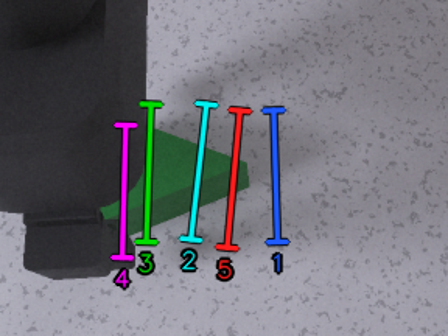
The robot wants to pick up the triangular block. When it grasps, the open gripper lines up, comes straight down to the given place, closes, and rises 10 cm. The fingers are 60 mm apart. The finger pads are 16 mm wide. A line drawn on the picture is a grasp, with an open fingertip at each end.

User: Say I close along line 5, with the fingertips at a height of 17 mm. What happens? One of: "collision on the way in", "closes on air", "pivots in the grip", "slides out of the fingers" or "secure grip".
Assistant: secure grip
